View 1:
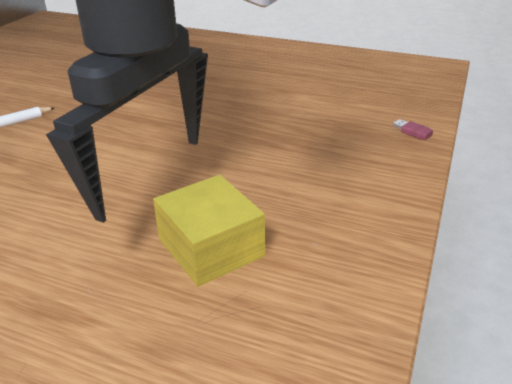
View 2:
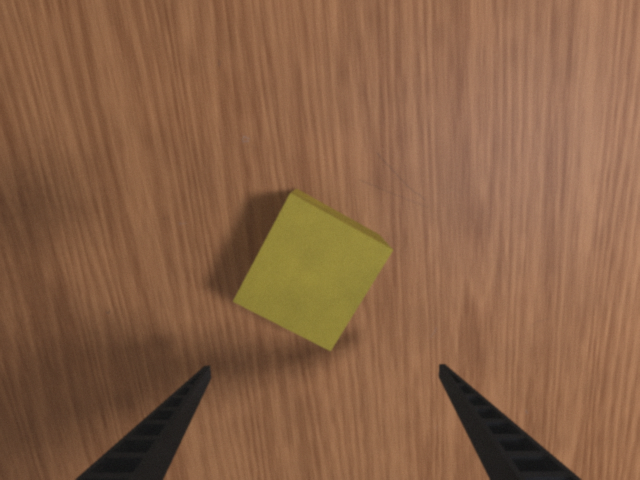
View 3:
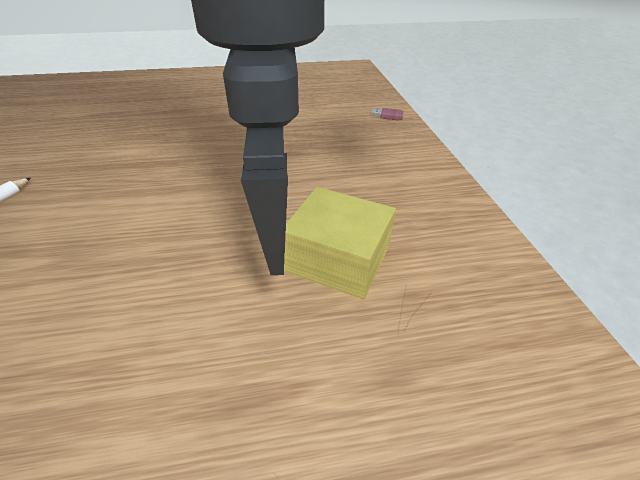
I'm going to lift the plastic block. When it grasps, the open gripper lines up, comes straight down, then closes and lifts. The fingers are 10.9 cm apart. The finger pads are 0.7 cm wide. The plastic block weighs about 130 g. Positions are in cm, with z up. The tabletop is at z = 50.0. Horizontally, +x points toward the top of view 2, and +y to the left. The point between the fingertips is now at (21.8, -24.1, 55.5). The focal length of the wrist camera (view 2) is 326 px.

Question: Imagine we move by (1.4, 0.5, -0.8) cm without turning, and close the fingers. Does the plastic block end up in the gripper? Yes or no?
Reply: No

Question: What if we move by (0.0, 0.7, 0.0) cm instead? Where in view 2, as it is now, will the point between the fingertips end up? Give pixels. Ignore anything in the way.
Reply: (309, 371)
